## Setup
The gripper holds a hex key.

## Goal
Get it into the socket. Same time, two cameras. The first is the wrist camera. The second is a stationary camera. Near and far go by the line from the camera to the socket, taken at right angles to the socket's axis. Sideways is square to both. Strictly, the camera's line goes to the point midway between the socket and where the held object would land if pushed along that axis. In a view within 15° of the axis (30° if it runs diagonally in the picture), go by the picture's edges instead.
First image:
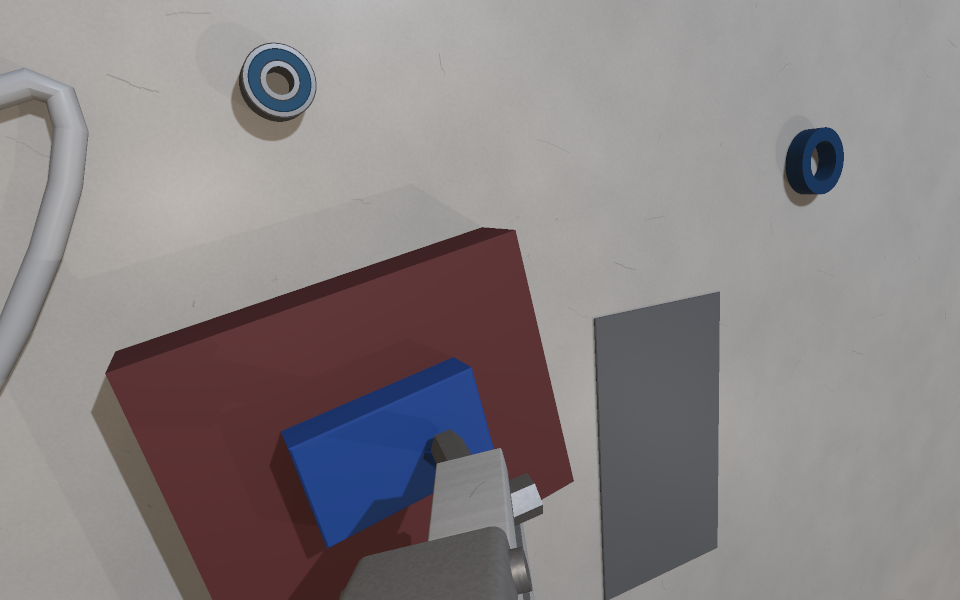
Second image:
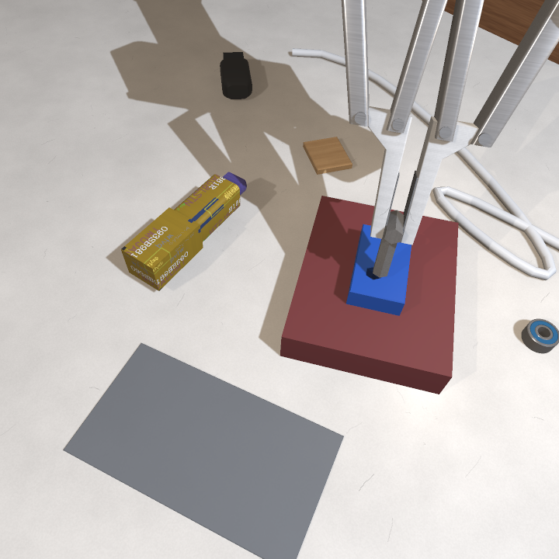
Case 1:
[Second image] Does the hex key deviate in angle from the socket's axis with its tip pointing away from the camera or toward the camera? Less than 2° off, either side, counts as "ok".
toward
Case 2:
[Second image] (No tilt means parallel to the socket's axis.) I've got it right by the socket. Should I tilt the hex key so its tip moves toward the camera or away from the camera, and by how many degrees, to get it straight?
Tip away from the camera, 10.2°
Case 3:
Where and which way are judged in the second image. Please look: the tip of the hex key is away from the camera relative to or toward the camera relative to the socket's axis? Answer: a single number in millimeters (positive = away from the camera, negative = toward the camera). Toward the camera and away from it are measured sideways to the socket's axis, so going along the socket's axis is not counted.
-1.1
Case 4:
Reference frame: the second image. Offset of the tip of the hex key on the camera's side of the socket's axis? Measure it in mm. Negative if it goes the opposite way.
+1.1
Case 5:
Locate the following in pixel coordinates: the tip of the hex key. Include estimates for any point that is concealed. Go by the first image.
(446, 443)
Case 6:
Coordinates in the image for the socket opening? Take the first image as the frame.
(439, 451)
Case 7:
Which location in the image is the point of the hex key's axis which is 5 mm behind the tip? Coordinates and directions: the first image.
(451, 453)
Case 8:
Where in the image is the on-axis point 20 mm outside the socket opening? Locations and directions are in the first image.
(475, 486)
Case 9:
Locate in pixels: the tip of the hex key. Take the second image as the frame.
(379, 272)
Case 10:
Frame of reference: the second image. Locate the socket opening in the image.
(373, 272)
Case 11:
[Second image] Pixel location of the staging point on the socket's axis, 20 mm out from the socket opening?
(382, 247)
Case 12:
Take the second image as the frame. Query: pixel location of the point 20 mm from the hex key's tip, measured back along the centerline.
(389, 241)
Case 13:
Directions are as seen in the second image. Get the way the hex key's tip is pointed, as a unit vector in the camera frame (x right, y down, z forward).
[-0.07, 0.72, 0.69]
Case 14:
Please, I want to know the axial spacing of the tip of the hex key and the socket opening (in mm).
2.8
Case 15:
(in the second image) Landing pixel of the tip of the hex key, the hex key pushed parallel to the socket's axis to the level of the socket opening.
(378, 276)
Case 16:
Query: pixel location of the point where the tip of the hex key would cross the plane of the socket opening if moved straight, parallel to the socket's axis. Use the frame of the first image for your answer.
(441, 439)
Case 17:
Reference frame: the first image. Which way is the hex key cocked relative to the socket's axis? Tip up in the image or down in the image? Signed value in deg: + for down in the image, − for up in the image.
-9.4
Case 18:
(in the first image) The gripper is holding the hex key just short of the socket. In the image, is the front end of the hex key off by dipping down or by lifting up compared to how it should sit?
up
